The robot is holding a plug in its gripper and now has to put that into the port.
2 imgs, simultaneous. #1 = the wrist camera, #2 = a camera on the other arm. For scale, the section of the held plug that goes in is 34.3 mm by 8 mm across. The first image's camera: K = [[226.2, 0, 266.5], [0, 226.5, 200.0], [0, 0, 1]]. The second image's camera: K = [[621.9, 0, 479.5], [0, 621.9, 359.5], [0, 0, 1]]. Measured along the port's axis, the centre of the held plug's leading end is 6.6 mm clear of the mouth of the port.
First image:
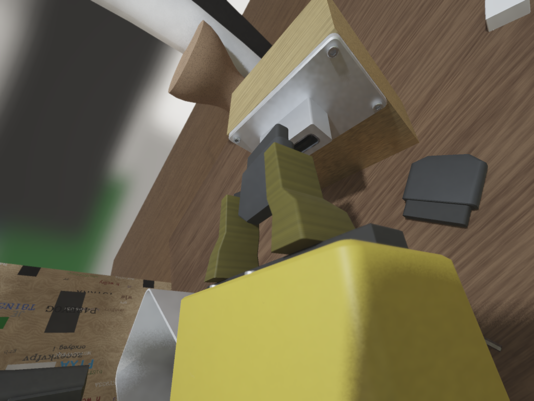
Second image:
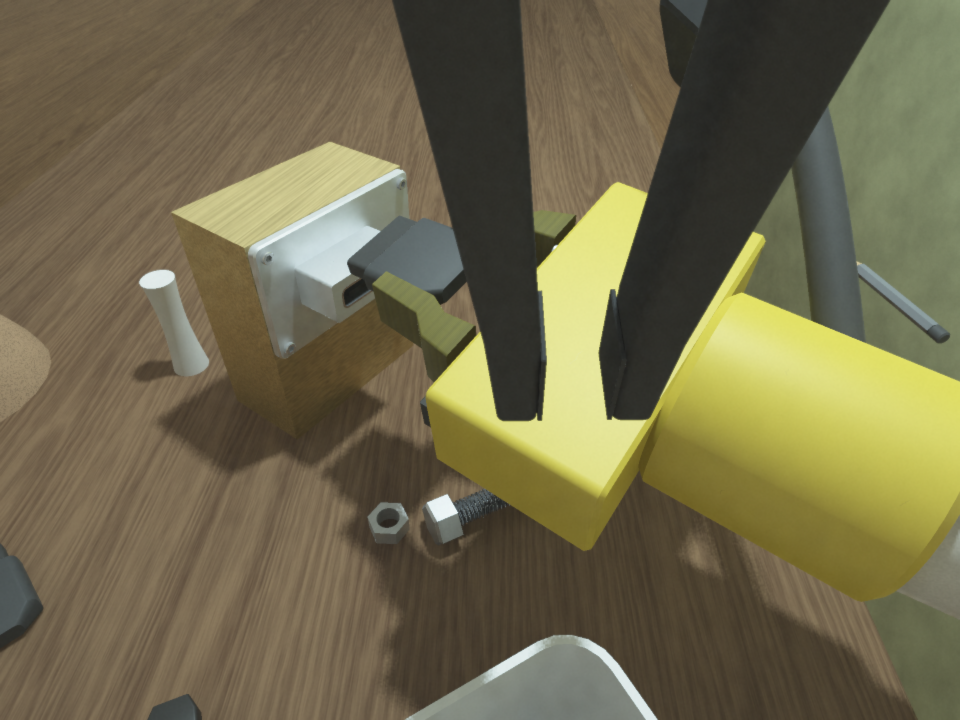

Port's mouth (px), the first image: (293, 152)
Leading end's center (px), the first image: (266, 145)
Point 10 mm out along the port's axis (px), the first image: (294, 164)
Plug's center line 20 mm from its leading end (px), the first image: (265, 173)
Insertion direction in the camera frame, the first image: [0.01, -0.87, 0.49]
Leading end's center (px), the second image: (376, 244)
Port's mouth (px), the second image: (372, 280)
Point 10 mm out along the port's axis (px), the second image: (389, 288)
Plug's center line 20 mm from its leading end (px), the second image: (412, 258)
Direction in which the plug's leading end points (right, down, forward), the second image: [-0.81, -0.38, 0.45]
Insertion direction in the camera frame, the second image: [-0.81, -0.40, 0.43]
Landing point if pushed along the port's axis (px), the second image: (364, 239)
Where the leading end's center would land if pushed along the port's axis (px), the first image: (266, 136)
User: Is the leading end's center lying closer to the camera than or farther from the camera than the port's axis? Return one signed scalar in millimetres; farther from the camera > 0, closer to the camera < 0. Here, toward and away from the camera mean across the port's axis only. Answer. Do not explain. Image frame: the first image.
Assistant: -14.8
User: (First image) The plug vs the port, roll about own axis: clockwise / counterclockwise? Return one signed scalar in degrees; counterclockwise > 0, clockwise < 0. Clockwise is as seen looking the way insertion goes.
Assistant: 10
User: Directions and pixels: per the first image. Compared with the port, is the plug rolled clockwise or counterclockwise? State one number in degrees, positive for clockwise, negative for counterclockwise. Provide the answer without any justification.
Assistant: -10
